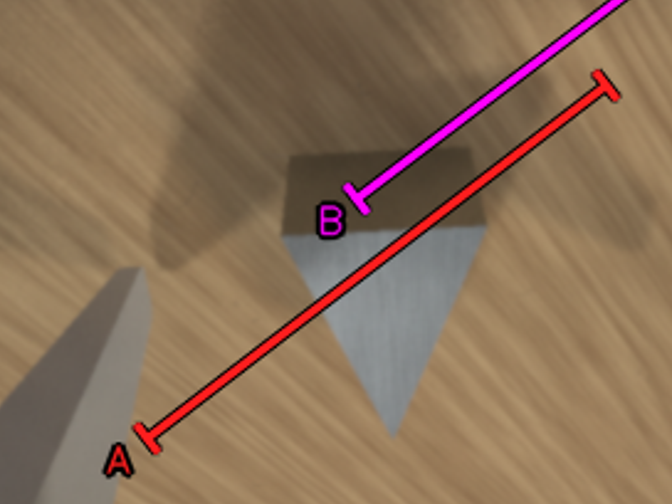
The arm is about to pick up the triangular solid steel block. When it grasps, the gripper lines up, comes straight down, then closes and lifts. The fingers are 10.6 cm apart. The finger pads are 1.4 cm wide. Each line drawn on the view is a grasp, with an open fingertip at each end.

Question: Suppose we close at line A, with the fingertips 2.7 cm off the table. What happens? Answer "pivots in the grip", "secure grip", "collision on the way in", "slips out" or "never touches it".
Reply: never touches it
